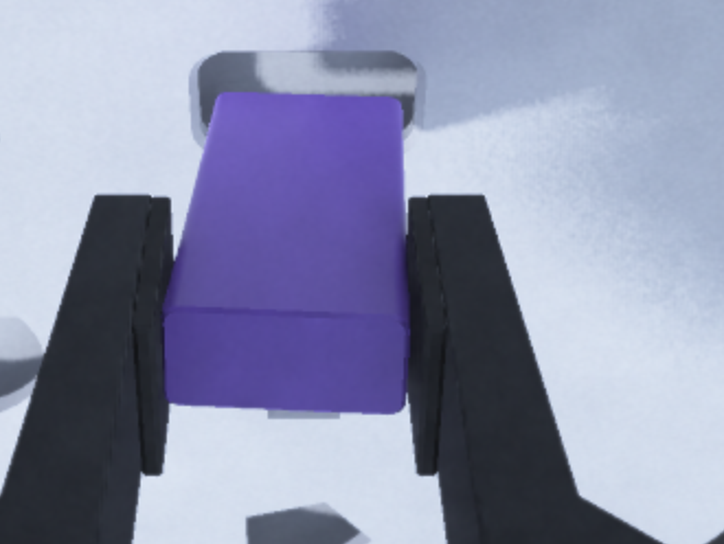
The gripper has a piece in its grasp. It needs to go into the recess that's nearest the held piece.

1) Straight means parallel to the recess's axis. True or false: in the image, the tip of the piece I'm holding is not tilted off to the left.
True
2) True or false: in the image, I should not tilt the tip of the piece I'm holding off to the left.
False
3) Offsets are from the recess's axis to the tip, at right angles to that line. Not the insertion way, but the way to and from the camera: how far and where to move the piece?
1.1 mm farther from the camera
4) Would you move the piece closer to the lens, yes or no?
No
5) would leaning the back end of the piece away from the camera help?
yes
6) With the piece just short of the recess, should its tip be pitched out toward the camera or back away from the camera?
Out toward the camera
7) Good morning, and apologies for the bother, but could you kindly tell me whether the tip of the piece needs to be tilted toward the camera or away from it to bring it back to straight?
Toward
